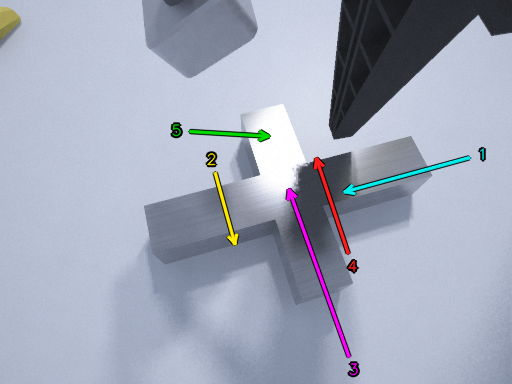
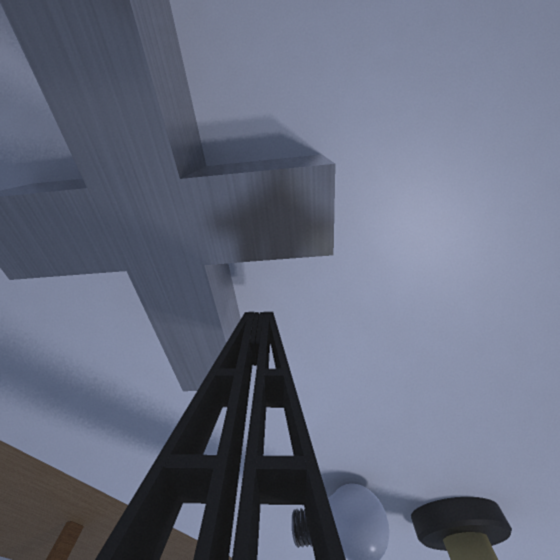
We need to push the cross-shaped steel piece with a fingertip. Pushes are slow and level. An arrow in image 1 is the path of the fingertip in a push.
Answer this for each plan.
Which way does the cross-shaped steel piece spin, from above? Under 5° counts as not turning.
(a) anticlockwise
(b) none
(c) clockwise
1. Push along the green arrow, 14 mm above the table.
c
